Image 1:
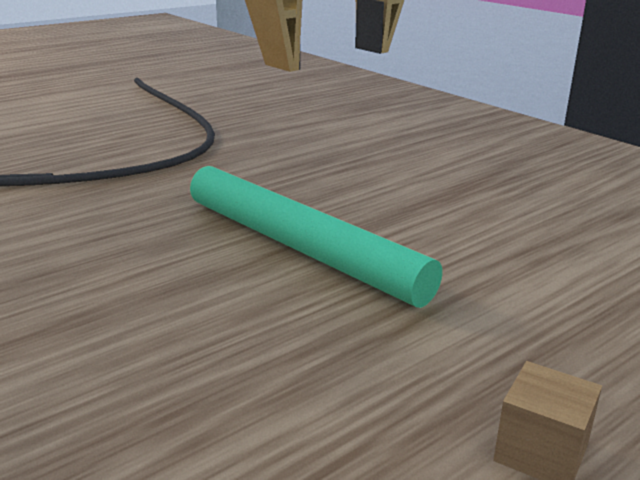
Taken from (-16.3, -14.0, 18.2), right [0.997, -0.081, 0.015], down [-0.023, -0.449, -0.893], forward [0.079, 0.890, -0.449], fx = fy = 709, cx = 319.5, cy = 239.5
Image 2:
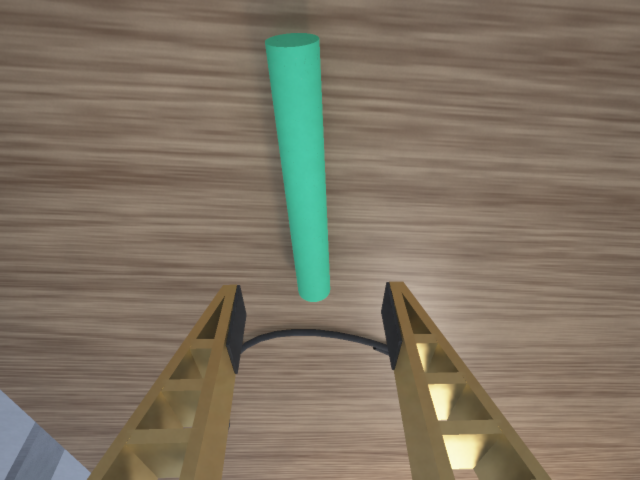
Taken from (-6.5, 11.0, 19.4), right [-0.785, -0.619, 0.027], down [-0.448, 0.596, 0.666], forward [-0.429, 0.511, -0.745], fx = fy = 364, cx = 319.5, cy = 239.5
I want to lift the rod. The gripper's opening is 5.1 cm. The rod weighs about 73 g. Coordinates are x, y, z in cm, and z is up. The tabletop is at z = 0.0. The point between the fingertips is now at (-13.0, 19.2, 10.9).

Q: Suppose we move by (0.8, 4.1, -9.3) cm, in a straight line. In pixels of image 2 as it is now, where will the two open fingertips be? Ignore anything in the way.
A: (217, 208) and (302, 206)

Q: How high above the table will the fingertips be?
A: 1.7 cm

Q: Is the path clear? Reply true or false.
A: false
